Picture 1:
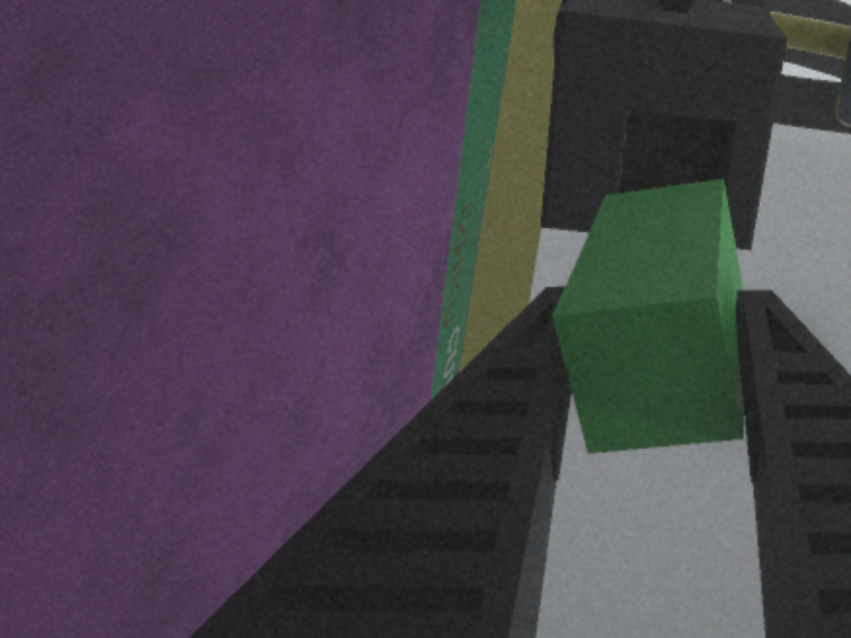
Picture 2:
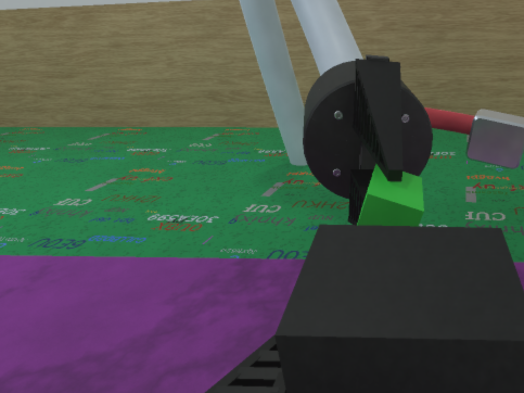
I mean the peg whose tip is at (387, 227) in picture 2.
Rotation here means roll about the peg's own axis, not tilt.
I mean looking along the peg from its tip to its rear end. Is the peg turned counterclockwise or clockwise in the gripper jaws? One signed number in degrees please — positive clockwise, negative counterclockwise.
+12
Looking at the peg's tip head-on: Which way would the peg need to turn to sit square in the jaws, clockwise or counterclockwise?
Counterclockwise
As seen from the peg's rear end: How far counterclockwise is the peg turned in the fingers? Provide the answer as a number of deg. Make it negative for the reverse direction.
+12
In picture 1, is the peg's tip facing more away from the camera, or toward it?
Away
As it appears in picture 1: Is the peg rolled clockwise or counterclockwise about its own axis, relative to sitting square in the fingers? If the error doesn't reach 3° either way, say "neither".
Counterclockwise
